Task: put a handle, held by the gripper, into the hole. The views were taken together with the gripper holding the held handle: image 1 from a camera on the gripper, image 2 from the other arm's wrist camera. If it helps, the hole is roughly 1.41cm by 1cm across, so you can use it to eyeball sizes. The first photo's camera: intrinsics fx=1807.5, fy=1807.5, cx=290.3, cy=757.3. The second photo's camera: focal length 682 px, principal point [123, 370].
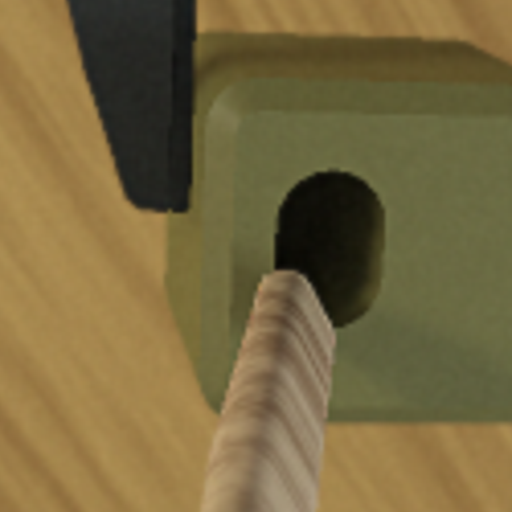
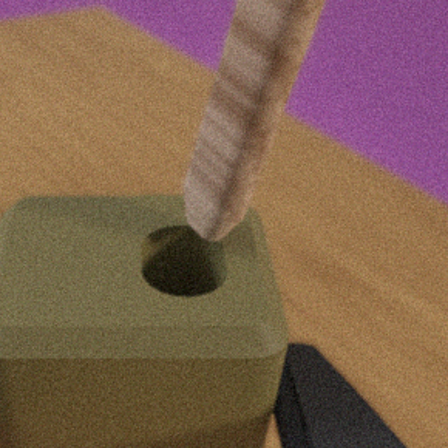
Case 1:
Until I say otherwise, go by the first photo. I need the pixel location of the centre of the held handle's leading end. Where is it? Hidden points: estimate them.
[298, 308]
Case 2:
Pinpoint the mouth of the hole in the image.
[329, 251]
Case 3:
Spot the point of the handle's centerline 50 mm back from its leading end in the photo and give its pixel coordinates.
[262, 484]
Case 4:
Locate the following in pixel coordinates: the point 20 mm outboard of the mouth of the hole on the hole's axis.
[371, 306]
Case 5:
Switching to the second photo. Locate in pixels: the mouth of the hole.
[183, 259]
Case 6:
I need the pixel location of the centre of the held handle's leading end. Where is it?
[204, 227]
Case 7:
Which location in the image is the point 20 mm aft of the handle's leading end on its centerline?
[258, 64]
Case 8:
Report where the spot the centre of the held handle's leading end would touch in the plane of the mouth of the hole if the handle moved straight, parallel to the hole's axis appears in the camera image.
[203, 235]
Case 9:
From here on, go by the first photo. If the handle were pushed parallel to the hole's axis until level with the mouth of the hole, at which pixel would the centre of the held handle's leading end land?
[296, 305]
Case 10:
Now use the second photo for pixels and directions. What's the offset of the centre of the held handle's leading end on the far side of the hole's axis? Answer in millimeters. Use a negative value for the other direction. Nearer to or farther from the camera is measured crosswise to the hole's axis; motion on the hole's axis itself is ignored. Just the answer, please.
5.1
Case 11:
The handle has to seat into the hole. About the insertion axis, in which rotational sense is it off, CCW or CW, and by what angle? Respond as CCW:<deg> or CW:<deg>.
CCW:30.7
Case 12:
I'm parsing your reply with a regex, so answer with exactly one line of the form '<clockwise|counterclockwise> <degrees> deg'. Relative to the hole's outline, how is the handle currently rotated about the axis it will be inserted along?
counterclockwise 30.7 deg
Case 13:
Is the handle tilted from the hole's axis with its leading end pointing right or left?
left
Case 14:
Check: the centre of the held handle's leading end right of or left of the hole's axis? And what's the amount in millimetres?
right, 2.2 mm
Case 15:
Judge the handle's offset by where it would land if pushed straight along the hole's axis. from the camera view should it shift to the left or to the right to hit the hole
to the left
